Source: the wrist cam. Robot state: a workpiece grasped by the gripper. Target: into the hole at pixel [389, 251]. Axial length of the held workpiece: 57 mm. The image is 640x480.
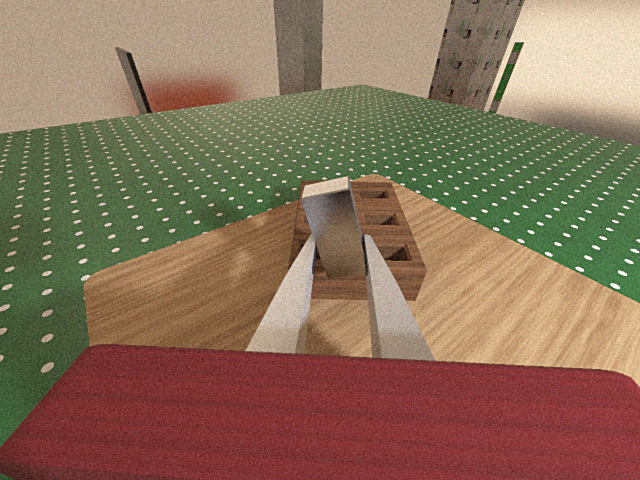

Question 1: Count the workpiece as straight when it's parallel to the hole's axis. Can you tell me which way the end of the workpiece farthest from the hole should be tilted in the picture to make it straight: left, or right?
Right

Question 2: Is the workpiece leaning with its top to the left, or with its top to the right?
Top to the left

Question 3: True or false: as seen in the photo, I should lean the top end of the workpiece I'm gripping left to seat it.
False

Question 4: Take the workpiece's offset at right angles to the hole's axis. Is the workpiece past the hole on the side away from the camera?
No

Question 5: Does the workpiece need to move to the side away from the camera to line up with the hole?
Yes

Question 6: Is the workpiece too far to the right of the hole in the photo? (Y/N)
N

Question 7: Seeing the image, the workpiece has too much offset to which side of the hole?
The left

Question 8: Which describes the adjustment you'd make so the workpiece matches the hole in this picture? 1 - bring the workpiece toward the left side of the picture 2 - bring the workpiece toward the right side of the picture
2
